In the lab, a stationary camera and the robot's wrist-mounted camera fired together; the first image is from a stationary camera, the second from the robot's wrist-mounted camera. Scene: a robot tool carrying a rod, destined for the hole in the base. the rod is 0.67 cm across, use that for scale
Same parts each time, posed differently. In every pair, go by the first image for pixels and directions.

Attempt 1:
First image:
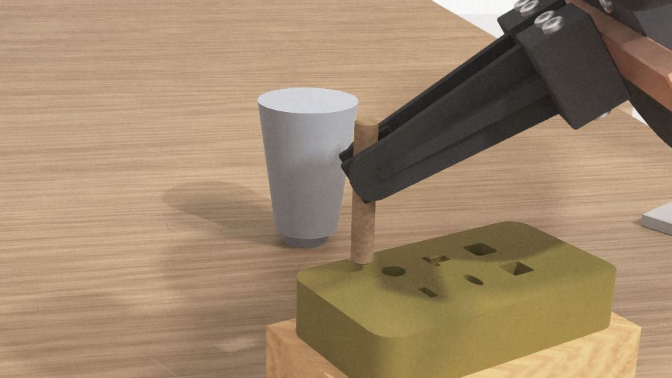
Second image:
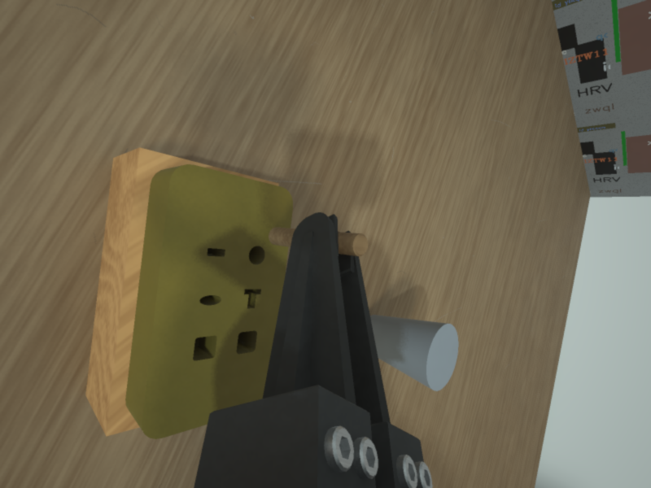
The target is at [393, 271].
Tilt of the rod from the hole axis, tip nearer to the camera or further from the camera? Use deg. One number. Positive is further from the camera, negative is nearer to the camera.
0

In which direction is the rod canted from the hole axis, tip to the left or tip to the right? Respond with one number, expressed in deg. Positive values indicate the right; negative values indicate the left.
0

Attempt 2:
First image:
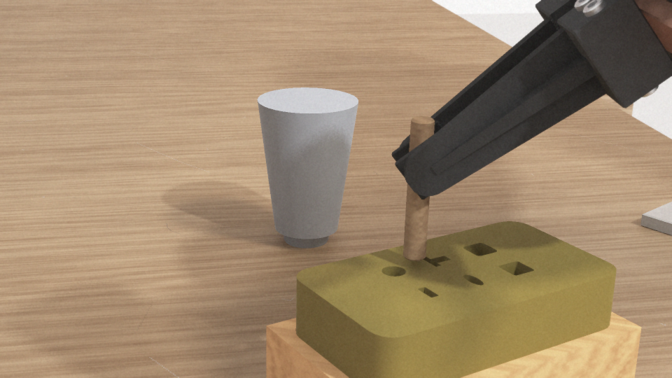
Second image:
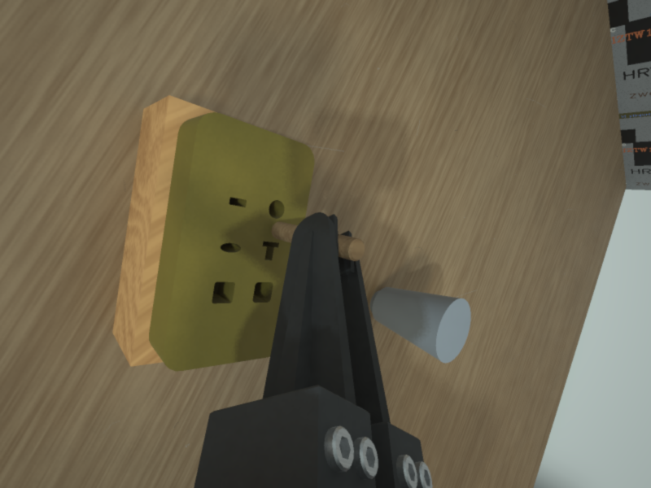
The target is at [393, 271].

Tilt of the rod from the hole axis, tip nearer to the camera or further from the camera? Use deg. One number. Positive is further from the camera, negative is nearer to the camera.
0

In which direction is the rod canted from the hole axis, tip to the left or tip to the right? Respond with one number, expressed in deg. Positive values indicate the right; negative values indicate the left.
-1

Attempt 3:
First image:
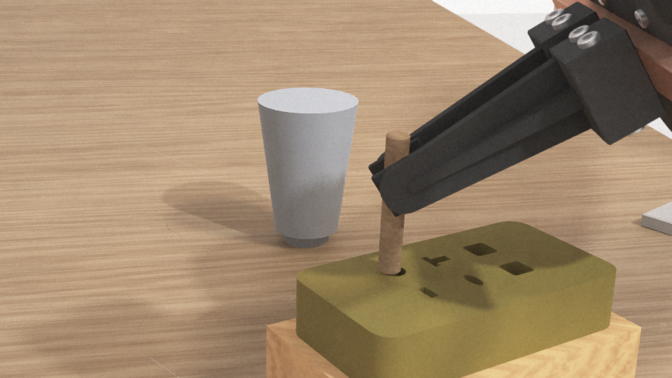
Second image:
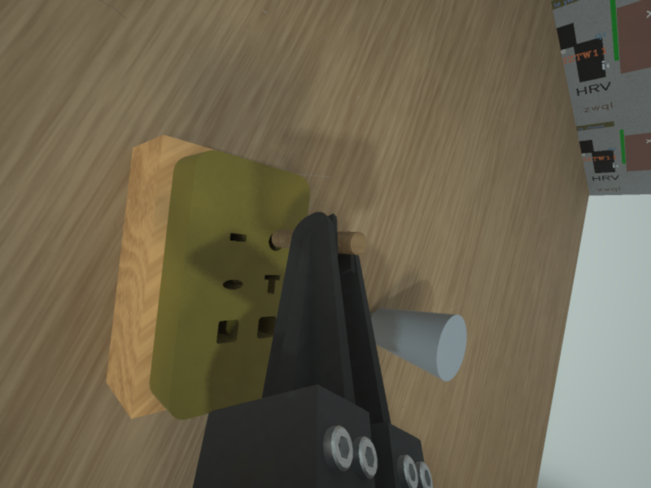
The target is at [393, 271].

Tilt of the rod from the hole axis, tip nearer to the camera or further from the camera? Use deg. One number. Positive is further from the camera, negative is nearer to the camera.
+4

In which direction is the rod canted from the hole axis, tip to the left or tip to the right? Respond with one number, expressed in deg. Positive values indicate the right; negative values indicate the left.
-1
